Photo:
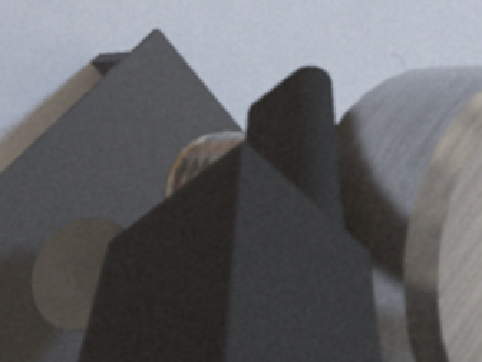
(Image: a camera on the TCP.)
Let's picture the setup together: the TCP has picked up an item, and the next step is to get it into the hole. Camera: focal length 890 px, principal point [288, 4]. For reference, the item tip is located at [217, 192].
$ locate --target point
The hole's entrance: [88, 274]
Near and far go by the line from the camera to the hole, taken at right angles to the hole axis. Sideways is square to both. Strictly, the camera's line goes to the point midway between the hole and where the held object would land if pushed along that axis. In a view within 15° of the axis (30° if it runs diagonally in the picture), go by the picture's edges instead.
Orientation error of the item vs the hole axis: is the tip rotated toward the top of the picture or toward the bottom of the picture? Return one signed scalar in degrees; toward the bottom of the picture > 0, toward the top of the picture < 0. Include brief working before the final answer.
Tip at [217, 192]
50 mm back along its center line: [415, 233]
If it were straight, that would be at [409, 241]
The difference has a component of 9.7 px toward the top of the picture
At about 8.9 px/mm, that's 9.7 / 8.9 = 1.1 mm
Its rear end leans asin(1.1 / 50) = 1° that way, so its tip points toward the bottom of the picture
Final answer: 1
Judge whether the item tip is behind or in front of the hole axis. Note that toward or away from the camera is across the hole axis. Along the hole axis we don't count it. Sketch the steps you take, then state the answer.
Tip at [217, 192], hole at [88, 274]
Gap along the axis ≈ 28.8 mm
Pushed straight in, it lands at [151, 175]
Its miss has a component of 17.7 px away from the viewer
Scale that way ≈ 5.02 px/mm
Offset = 17.7 / 5.02 = 3.5 mm
Final answer: Behind
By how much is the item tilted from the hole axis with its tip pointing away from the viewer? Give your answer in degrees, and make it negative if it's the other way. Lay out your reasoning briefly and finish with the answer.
If it were straight, the item would be seen about 27° from end-on
It's seen about 28° from end-on
Its rear end leans 28 - 27 = 1° away from the viewer, so its tip points toward the viewer
Final answer: -1
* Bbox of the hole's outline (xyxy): [32, 217, 141, 332]
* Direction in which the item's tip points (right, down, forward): [-0.52, 0.08, 0.85]
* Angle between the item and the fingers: 44°
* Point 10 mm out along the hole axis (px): [106, 285]
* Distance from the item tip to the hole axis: 20.9 mm
